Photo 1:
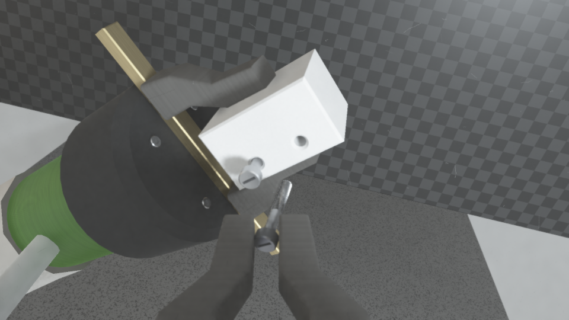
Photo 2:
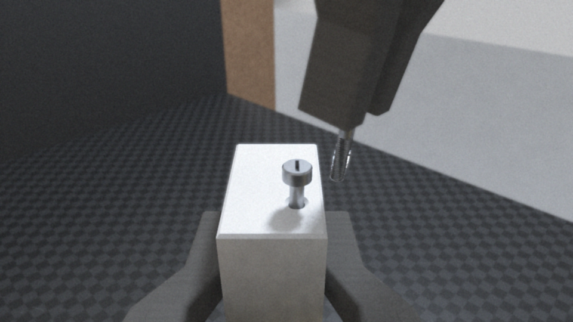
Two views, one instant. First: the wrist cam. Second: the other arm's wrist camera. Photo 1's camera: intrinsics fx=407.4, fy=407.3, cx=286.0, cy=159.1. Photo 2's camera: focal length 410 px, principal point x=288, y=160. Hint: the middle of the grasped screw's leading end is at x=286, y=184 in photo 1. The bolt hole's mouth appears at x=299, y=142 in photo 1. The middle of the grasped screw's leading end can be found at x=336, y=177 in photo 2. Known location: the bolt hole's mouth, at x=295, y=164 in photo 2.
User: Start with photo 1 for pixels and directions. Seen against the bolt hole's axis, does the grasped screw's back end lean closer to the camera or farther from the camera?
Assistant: farther
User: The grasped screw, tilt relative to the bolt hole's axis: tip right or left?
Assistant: right
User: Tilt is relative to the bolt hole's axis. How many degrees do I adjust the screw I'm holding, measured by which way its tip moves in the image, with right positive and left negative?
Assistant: -3°
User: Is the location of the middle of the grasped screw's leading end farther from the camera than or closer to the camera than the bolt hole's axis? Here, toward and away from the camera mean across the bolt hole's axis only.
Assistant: farther
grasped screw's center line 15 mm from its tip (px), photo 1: x=275, y=214
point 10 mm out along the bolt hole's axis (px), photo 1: x=295, y=157
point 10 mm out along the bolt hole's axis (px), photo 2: x=296, y=134
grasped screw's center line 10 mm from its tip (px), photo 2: x=343, y=148
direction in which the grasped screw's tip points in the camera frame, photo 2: [-0.08, 0.76, 0.64]
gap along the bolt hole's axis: 3.1 mm
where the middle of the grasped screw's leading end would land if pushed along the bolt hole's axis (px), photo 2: x=336, y=186
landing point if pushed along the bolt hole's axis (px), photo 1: x=288, y=179
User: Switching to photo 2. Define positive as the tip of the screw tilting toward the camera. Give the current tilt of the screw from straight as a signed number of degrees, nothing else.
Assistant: -9
